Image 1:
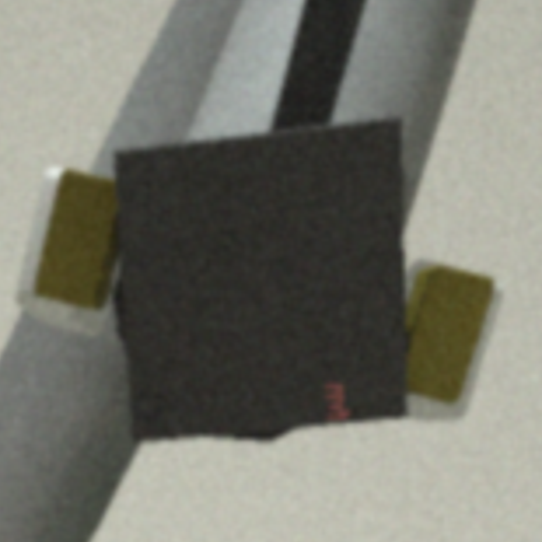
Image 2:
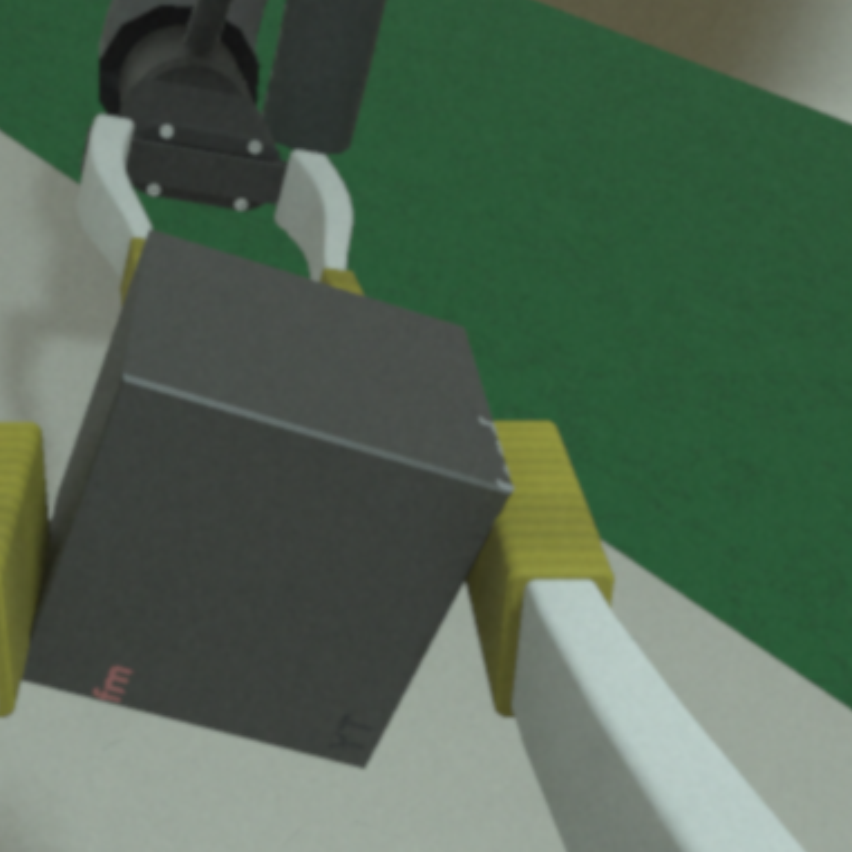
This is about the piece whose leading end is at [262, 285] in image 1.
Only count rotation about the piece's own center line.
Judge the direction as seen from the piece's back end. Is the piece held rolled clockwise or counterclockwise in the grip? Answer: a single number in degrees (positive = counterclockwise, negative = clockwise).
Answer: -19
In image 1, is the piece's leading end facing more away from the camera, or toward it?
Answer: Toward
